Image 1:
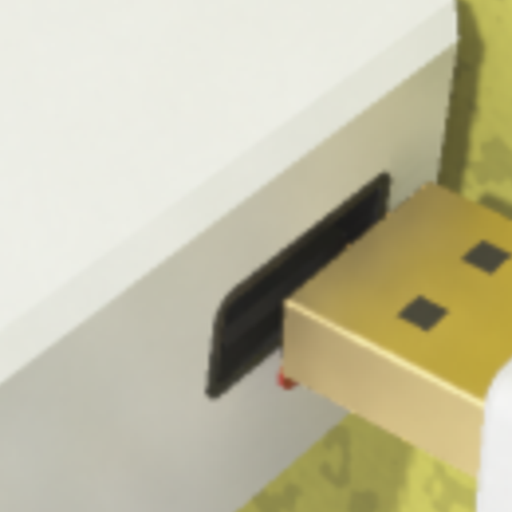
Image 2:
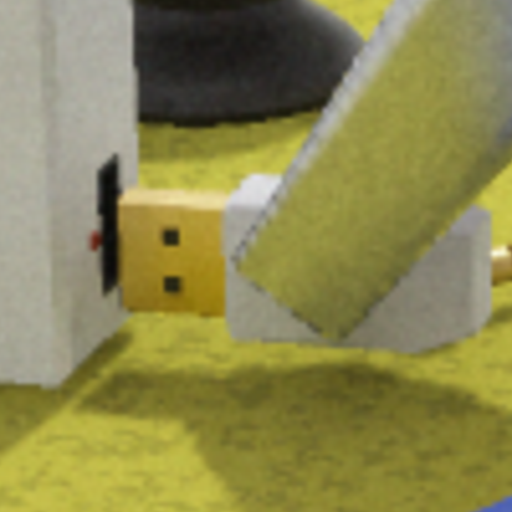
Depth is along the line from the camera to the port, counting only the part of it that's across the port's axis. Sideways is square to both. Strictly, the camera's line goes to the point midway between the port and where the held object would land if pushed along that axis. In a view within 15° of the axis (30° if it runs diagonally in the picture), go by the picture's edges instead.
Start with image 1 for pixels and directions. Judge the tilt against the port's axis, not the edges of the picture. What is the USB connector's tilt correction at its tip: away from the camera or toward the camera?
The tip needs 2° toward the camera.
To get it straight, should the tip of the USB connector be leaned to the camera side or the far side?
Lean it 2° to the camera side.
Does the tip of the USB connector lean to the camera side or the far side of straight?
It leans to the far side, by 2°.
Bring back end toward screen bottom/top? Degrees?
Toward screen bottom, 3°
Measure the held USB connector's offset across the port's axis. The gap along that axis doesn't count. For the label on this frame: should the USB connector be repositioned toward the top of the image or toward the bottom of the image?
Bottom
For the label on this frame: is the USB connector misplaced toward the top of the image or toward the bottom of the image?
Top
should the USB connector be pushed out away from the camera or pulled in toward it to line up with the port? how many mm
pulled in toward the camera, 2 mm
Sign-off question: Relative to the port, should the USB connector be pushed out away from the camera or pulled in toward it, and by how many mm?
In toward the camera, 2 mm
